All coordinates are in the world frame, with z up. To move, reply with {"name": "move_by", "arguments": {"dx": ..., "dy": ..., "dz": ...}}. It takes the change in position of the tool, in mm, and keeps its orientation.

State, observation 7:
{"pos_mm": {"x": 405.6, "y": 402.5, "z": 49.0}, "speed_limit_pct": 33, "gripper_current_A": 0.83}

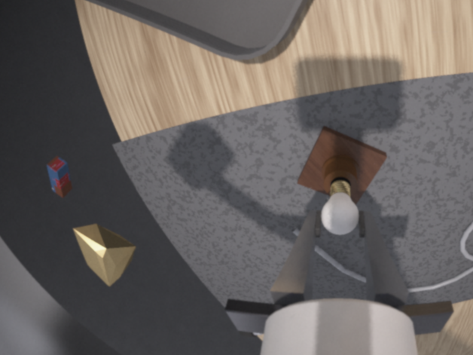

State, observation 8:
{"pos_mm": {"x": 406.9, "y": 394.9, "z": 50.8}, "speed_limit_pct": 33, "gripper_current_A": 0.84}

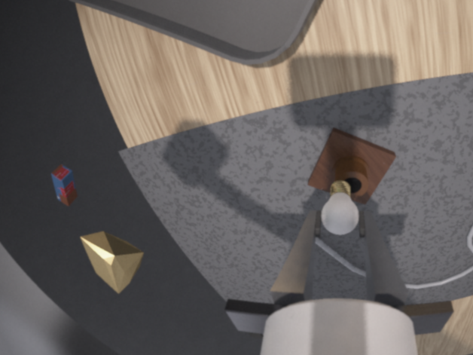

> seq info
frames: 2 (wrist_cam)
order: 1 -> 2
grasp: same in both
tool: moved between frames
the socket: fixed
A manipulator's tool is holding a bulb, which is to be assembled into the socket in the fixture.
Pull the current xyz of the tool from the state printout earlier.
{"x": 406.9, "y": 394.9, "z": 50.8}
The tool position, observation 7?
{"x": 405.6, "y": 402.5, "z": 49.0}
